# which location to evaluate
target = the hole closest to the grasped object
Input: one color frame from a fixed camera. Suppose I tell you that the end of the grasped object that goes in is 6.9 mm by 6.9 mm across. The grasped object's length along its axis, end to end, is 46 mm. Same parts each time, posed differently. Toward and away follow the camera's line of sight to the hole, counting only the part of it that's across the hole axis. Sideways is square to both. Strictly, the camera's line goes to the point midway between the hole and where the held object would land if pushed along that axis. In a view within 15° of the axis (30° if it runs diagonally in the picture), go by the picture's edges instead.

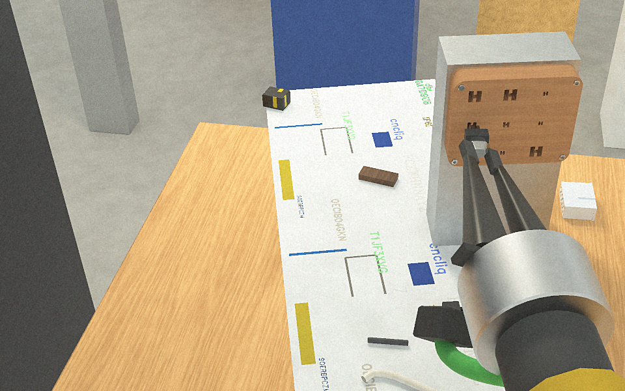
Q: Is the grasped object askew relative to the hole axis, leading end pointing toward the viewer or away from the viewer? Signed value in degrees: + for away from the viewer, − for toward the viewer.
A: 13
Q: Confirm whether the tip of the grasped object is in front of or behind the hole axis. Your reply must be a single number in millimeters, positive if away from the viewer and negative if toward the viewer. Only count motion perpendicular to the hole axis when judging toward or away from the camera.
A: 1.6
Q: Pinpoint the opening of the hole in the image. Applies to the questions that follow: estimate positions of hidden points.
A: (471, 126)

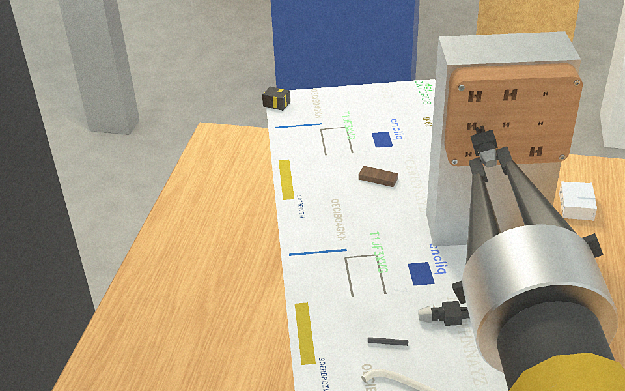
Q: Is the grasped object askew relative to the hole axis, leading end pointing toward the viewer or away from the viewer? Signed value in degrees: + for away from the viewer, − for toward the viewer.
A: 0
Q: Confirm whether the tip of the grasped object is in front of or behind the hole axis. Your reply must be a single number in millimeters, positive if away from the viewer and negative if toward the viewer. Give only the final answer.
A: 5.6
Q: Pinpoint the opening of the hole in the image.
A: (471, 126)

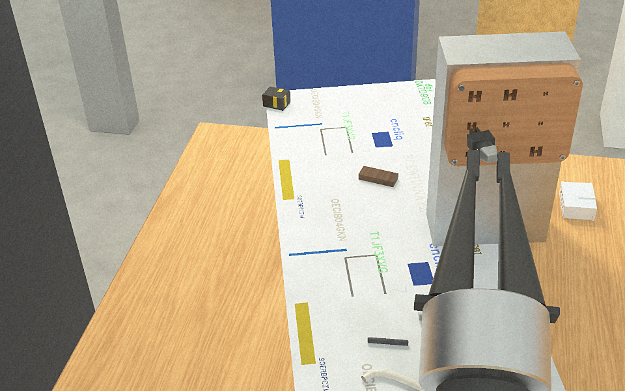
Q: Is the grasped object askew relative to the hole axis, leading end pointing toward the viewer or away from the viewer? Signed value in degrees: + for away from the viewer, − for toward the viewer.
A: 5
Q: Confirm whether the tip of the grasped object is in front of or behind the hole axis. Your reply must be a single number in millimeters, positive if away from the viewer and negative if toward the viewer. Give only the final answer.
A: 0.0
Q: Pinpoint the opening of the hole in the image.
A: (471, 126)

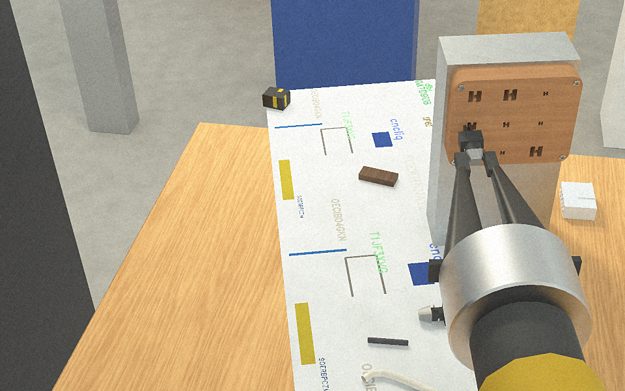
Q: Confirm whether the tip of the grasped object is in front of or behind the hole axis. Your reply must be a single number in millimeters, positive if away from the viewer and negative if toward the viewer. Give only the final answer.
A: -1.9
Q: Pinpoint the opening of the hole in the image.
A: (471, 126)
